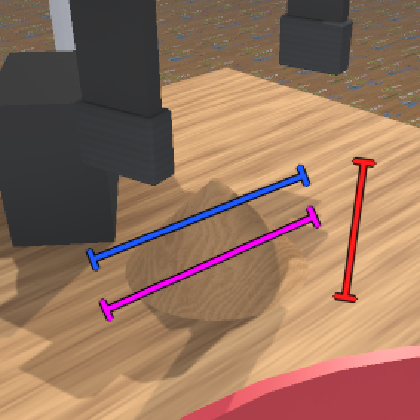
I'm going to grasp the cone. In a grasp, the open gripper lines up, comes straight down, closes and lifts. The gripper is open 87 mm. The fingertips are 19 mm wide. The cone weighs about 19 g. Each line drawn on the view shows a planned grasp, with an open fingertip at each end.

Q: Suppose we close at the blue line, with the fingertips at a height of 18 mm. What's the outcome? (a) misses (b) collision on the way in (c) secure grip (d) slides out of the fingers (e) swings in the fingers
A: d
